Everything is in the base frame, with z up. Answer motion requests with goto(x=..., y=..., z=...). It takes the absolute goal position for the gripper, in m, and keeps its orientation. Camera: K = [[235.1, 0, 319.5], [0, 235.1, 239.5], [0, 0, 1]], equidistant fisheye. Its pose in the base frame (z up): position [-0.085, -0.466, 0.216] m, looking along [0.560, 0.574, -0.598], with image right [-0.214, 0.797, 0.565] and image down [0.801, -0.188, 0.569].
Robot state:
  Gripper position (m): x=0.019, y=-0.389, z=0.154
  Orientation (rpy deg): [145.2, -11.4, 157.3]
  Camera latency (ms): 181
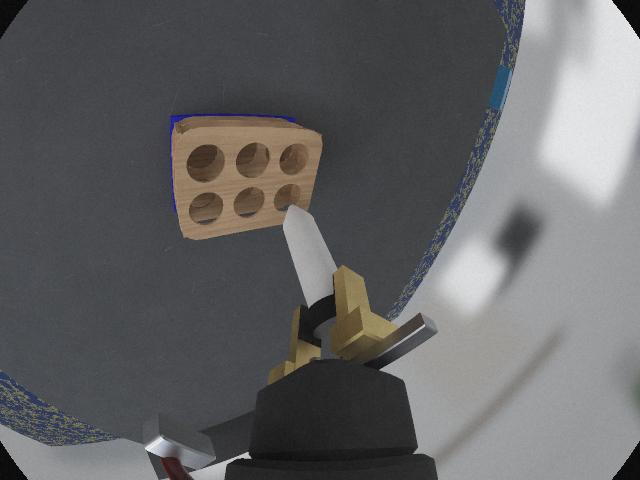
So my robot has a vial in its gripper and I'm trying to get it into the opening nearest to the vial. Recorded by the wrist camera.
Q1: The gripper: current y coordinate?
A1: -0.389 m
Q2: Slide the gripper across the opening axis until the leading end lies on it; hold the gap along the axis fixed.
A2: goto(x=0.012, y=-0.392, z=0.154)
